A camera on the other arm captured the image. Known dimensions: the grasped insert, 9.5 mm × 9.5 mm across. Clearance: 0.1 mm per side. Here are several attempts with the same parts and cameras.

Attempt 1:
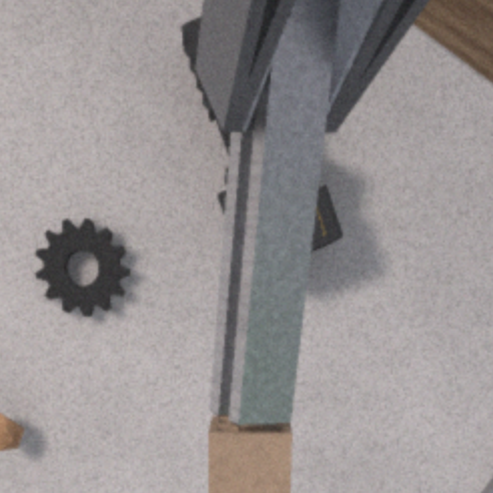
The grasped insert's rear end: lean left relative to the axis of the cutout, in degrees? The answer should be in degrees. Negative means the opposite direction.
-5
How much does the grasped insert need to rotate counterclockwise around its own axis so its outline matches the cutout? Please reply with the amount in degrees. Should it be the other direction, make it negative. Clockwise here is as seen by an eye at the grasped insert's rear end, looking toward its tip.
-31
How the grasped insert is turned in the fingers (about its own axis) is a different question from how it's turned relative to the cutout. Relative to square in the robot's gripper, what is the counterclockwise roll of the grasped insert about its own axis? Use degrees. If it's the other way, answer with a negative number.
+2
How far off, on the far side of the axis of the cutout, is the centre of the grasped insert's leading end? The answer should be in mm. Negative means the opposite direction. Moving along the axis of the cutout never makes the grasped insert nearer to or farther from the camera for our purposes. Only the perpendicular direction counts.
-2.4
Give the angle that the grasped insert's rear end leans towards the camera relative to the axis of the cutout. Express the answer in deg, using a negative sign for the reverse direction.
0
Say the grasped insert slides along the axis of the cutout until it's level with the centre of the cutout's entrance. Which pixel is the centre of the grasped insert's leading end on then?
[249, 427]

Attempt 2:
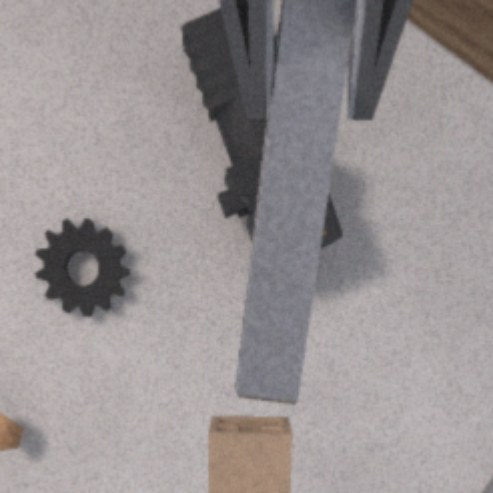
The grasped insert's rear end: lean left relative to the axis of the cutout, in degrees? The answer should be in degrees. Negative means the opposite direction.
-7
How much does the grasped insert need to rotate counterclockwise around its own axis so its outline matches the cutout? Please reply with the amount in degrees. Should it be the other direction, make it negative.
-3
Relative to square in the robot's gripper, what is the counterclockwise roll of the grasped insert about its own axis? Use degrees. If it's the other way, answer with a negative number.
+6
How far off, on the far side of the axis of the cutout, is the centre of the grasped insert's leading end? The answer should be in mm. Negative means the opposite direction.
-1.2
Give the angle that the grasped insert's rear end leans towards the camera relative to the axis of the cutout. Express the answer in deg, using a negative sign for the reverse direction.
-4
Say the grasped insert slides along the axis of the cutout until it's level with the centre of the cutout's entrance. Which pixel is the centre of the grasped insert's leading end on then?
[264, 426]

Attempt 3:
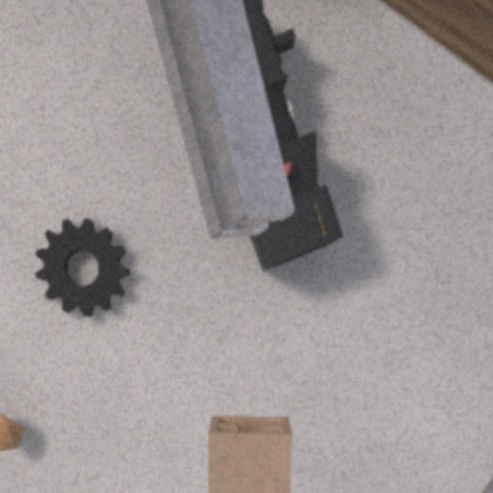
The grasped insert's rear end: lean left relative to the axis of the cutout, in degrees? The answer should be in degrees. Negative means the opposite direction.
+16
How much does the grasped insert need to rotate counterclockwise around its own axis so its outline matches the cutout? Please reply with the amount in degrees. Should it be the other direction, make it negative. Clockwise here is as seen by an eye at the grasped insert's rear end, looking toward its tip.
-40
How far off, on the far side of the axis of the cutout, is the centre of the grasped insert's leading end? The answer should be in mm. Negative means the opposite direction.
+2.6
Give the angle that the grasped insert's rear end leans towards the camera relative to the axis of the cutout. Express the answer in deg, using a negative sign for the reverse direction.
-12
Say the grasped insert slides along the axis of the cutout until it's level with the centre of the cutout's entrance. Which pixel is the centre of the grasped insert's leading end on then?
[250, 421]

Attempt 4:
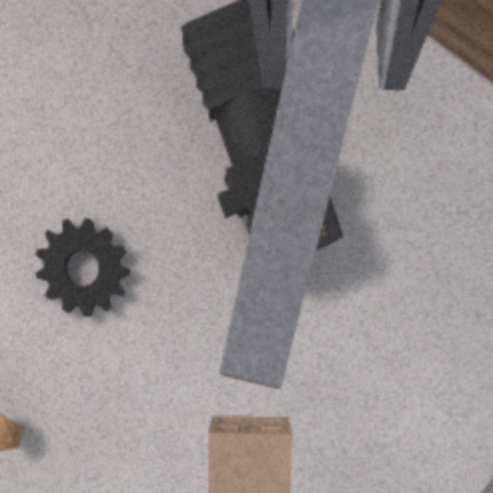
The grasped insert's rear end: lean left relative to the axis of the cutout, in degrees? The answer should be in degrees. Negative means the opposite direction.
-13
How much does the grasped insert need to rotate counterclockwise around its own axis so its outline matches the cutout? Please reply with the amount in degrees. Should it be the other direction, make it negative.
0
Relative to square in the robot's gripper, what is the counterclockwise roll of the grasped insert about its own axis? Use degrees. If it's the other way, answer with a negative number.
0
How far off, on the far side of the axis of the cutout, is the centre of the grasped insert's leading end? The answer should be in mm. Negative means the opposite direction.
-3.6
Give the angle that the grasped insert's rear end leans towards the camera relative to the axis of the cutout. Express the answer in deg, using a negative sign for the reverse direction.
0
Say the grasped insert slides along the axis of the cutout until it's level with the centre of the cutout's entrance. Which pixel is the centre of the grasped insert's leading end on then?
[249, 429]

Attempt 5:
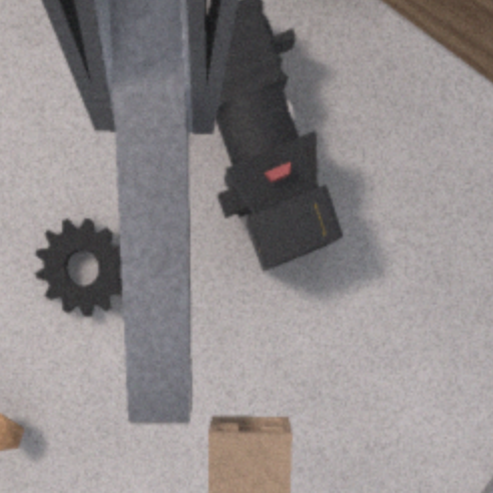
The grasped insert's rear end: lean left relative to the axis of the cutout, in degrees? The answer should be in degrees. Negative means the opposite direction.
0
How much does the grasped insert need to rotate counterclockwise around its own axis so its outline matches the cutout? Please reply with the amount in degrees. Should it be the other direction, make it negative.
-2
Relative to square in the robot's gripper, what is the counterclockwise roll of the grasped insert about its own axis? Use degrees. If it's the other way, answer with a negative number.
0
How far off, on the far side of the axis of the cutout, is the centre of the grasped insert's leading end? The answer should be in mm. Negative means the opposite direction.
-0.3
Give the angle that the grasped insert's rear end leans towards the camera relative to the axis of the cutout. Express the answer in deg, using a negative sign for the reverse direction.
+2
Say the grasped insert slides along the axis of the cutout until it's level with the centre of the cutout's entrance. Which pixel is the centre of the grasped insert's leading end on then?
[161, 424]

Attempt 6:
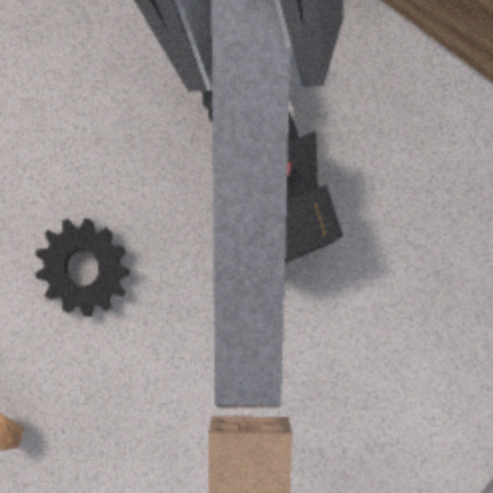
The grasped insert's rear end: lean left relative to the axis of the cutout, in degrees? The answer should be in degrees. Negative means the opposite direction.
0
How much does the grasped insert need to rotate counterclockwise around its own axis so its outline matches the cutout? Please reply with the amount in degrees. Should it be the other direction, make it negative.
-2
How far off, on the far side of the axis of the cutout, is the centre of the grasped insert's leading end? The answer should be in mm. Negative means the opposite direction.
-10.4
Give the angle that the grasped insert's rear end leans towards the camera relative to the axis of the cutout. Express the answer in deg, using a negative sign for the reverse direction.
0
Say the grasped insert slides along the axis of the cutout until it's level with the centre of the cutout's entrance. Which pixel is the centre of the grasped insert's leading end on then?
[246, 439]
